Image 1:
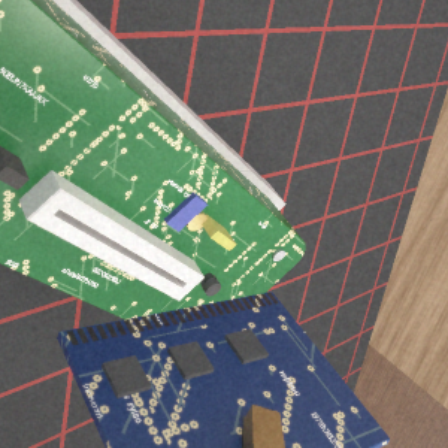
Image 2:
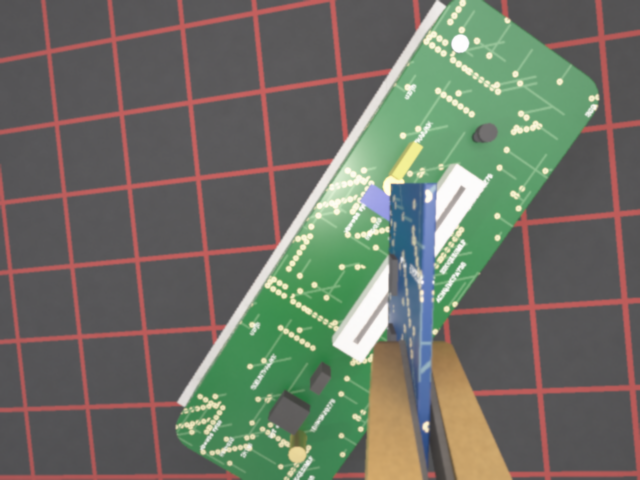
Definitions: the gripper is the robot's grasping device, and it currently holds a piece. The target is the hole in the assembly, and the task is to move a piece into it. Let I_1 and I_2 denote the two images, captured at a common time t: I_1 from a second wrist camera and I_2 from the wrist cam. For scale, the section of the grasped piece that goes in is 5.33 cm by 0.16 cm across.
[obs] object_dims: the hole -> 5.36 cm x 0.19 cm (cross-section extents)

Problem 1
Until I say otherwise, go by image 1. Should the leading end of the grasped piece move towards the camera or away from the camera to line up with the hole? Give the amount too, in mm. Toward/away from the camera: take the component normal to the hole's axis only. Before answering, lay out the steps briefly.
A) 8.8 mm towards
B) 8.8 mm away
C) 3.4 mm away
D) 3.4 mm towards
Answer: Image 1: leading end at (176, 311), hole at (128, 253)
Image 2: leading end at (391, 303), hole at (408, 266)
Let g be the gap along the axis, d the offset away from image 1's camera, and s the offset to the right in image 1
s ≈ 3.4 mm
In image 1 it looks 15.9 mm out along the axis: 0.78 g + 0.63 d - 0.01 s = 15.9
In image 2 it looks -8.3 mm across the axis (right is positive): 0.99 d + 0.11 s = -8.3
Solving: g = 27.5 mm, d = -8.8 mm
So: B
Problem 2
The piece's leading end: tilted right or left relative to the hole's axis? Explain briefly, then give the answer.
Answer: Leading end at (176, 311)
20 mm back along its center line: (224, 385)
If it were straight, that would be at (220, 389)
The difference has a component of 5.3 px right
At about 5.37 px/mm, that's 5.3 / 5.37 = 1.0 mm
Its tail end leans asin(1.0 / 20) = 3° that way, so its leading end points left
So: left
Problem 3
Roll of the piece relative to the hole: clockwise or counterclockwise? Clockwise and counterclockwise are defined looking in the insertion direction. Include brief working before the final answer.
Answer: Across its leading end, its midline runs from (61, 333) to (268, 294)
Matched to the hole, that would run from (101, 272) to (234, 341)
So it's rolled about 33° counterclockwise
So: counterclockwise
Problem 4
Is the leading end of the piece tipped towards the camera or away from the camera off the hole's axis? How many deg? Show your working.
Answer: If it were straight, the piece would be seen about 57° from end-on
It's seen about 56° from end-on
Its tail end leans 57 - 56 = 1° towards the camera, so its leading end points away from the camera
So: away, 1°
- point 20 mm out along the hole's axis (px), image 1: (160, 313)
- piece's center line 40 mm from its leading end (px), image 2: (422, 380)
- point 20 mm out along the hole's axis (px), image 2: (424, 284)
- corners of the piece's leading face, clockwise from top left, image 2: (389, 186), (397, 186), (392, 414), (385, 414)
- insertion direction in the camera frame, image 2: [0.00, -0.15, 0.99]
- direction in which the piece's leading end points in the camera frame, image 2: [0.05, -0.12, 0.99]
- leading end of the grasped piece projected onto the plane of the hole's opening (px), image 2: (375, 275)
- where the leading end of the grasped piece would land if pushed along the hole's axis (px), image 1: (129, 226)
